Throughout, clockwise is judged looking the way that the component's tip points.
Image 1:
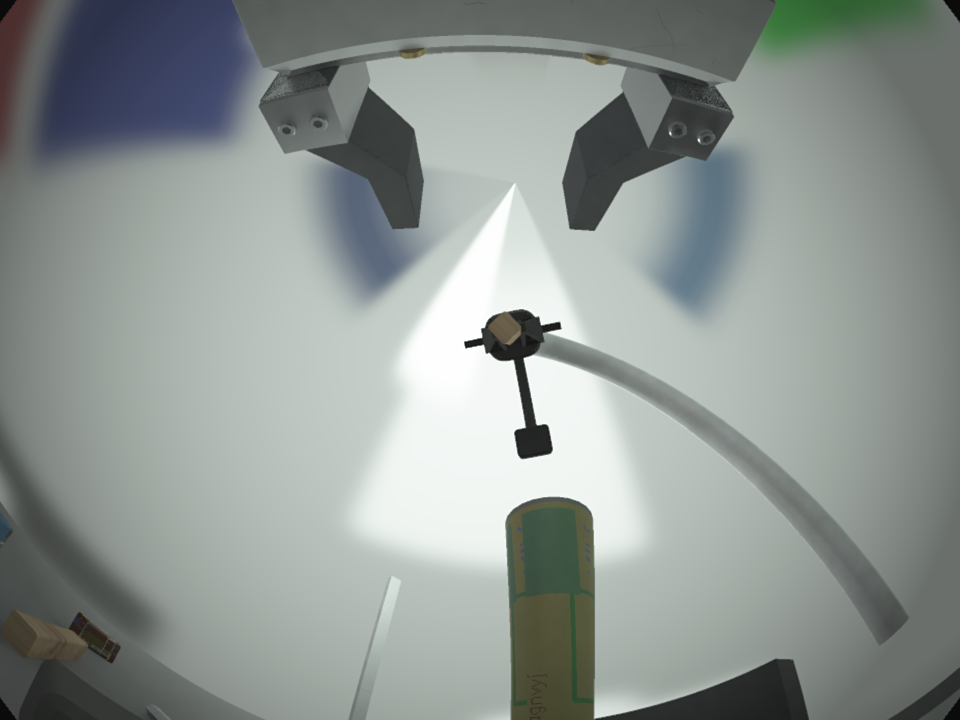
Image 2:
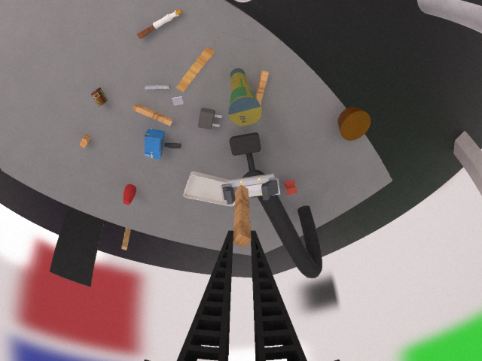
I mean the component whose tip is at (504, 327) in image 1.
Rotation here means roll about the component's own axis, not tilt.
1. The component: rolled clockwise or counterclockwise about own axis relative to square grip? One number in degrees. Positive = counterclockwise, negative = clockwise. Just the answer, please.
-32
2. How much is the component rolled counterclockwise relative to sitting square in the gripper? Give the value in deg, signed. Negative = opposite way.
-32
